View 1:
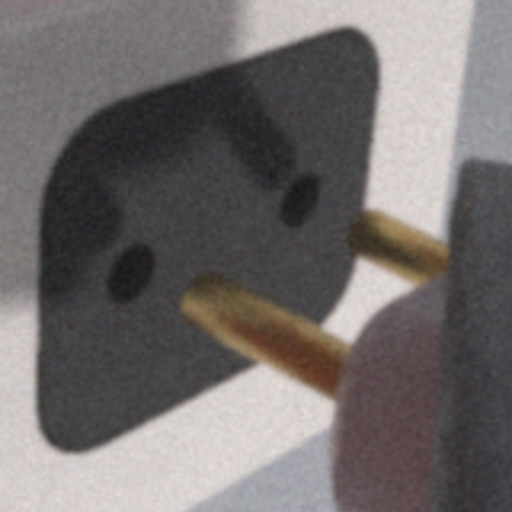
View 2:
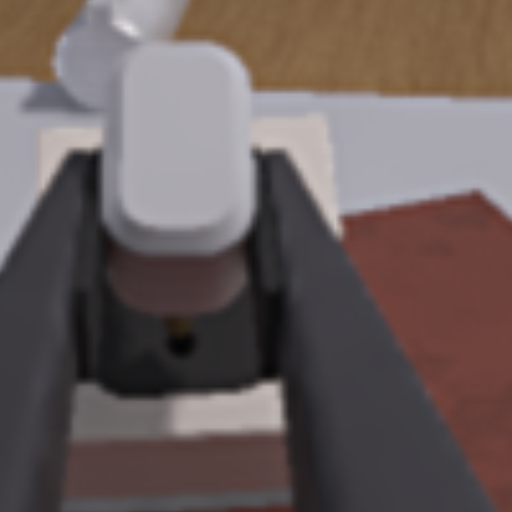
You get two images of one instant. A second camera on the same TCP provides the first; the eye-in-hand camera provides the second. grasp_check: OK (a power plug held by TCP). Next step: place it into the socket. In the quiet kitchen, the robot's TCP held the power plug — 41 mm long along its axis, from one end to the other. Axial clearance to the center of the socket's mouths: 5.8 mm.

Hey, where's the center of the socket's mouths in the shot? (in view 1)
x=220, y=235
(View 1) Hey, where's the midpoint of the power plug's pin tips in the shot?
x=283, y=260
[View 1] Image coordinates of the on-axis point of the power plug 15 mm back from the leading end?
x=435, y=339
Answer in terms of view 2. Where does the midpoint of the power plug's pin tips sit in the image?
x=177, y=267
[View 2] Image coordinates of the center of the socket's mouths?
x=177, y=288
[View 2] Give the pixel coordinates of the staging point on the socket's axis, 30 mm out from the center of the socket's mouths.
x=176, y=199
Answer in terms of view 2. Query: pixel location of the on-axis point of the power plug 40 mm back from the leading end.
x=177, y=136
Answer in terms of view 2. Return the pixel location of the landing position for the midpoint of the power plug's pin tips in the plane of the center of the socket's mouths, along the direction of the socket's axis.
x=177, y=283
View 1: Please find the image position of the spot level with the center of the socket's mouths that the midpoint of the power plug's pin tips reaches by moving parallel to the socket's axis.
x=228, y=231
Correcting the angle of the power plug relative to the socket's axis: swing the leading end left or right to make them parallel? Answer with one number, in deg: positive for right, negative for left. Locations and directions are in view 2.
0
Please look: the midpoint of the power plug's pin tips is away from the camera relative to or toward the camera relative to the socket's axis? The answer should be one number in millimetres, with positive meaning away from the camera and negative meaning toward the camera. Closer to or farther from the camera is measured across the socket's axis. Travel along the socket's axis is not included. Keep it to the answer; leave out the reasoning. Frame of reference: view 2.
+0.9
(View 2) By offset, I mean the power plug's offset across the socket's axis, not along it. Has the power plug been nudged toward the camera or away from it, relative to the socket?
Away from it
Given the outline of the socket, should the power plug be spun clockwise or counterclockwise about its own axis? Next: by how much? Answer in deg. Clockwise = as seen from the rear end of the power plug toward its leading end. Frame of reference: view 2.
Counterclockwise, 3 degrees
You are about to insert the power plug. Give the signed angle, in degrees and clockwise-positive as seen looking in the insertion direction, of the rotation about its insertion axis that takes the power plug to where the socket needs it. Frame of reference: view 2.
-3°
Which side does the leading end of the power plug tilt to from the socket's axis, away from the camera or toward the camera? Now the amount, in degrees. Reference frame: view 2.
0 degrees
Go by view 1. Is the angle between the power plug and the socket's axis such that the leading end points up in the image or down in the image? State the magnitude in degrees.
0 degrees
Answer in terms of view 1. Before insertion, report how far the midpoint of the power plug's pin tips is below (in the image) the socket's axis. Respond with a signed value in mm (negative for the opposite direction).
-0.5
